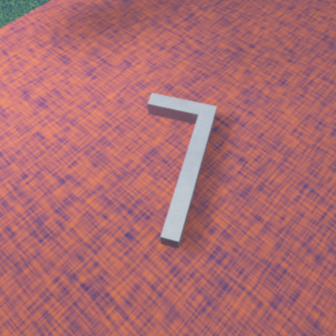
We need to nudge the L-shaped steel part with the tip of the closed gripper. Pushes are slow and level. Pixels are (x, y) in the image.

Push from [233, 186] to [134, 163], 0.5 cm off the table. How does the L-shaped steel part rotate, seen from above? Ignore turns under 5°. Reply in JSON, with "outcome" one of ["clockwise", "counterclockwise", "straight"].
{"outcome": "clockwise"}
